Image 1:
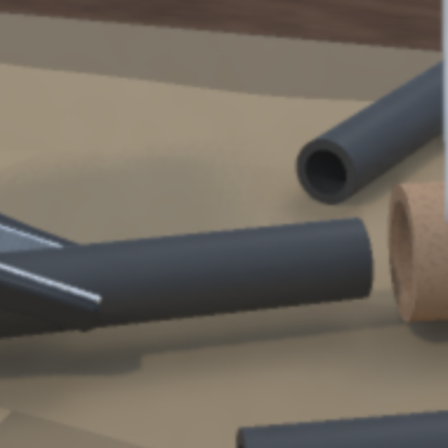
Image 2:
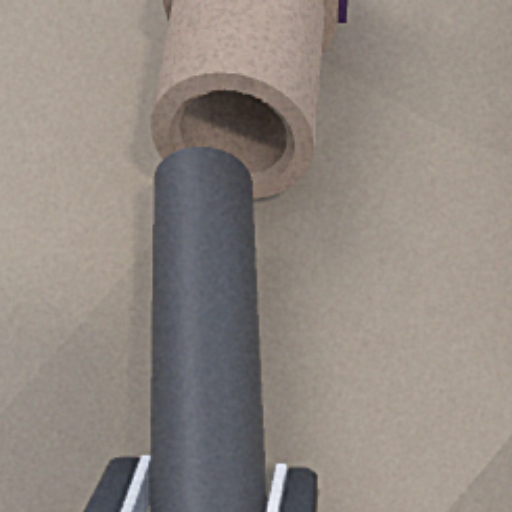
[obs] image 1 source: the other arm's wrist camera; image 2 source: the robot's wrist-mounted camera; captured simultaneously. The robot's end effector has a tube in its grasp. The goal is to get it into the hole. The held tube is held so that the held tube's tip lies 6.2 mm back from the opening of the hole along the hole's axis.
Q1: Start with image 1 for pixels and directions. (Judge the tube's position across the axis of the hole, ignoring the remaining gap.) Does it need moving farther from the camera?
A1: No.
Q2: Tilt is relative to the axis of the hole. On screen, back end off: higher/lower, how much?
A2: Lower, 2.5°
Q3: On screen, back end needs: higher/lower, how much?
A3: Higher, 2.5°
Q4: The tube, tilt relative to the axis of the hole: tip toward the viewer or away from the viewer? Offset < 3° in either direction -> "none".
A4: away
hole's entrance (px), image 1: [401, 252]
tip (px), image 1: [361, 257]
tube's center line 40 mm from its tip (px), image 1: [126, 282]
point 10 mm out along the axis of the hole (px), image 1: [342, 255]
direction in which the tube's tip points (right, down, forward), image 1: [0.96, -0.05, 0.26]
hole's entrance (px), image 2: [233, 140]
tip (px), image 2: [203, 184]
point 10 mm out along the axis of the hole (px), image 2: [226, 194]
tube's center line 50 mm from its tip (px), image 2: [208, 506]
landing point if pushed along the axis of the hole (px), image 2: [208, 151]
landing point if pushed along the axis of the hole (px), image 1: [397, 255]
